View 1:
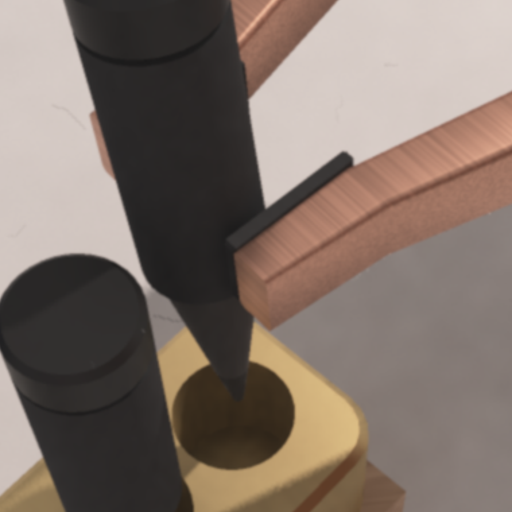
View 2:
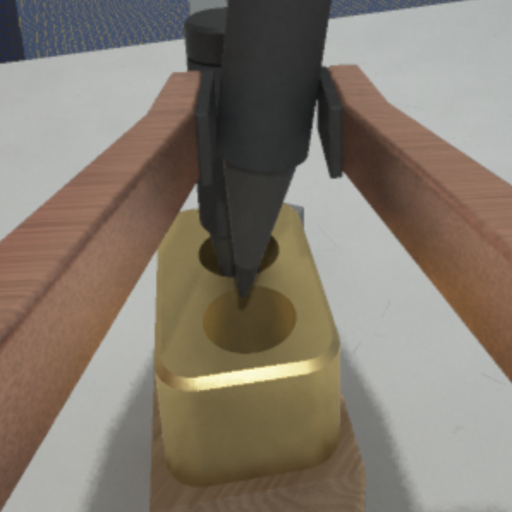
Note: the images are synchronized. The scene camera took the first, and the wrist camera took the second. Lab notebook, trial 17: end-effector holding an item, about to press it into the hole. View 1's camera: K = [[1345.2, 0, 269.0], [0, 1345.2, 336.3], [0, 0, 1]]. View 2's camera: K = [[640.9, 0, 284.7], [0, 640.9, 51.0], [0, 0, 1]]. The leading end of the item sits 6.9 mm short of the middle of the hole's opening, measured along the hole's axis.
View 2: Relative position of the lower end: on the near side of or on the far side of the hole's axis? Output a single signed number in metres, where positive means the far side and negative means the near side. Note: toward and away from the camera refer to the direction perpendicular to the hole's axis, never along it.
-0.0006
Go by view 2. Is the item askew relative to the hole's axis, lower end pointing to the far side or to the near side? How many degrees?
Far side, 1°
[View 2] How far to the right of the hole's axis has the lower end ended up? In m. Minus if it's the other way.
-0.0011
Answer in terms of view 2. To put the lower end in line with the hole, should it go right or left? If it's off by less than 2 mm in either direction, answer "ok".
ok
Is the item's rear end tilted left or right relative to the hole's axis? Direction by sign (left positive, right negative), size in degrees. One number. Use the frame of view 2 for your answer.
-8
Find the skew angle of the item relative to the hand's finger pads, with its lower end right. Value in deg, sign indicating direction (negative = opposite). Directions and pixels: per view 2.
-8
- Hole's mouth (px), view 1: [233, 413]
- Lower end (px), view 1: [238, 396]
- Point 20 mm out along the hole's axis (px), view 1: [227, 355]
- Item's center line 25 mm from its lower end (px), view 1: [217, 302]
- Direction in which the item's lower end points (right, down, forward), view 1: [0.11, 0.60, 0.79]
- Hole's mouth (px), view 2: [249, 317]
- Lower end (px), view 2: [243, 294]
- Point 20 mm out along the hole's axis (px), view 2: [245, 241]
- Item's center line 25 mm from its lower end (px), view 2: [255, 196]
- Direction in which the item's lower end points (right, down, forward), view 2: [-0.12, 0.93, 0.33]
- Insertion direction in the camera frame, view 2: [0.03, 0.94, 0.33]
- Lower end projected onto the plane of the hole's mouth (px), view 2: [244, 319]
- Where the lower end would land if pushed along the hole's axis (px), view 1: [240, 415]
